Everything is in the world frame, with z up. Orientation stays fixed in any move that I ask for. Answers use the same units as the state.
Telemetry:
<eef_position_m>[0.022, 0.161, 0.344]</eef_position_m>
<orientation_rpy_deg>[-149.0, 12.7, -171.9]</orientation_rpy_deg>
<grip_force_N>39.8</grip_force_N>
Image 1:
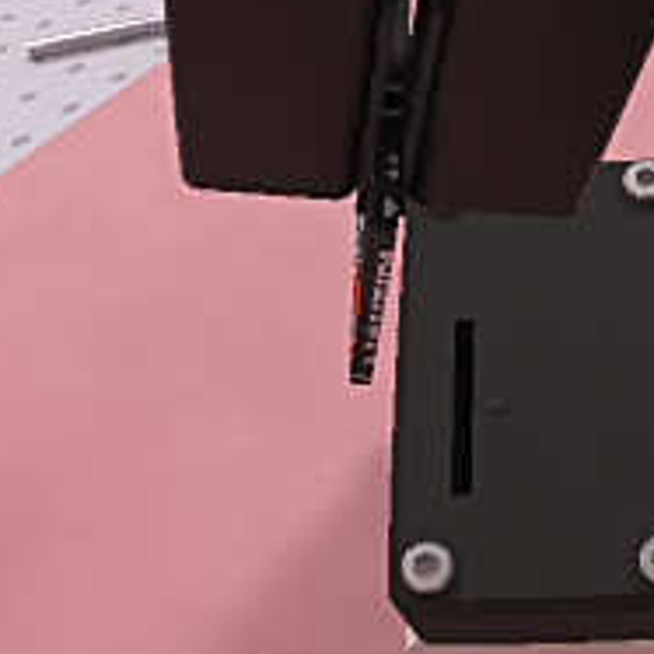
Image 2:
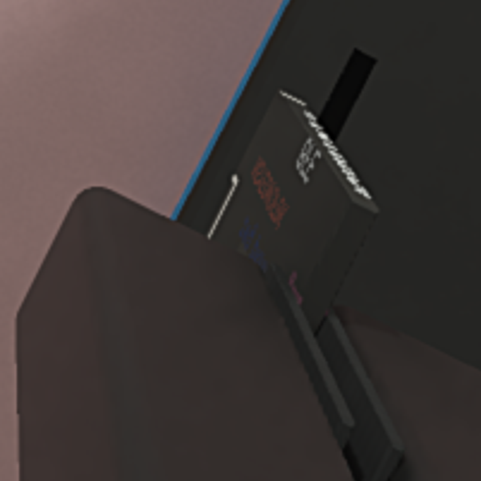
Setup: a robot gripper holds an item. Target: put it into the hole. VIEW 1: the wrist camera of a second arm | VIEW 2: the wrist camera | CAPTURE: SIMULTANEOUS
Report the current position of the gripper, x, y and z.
[0.022, 0.161, 0.344]
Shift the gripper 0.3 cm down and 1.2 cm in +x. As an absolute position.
[0.034, 0.161, 0.341]
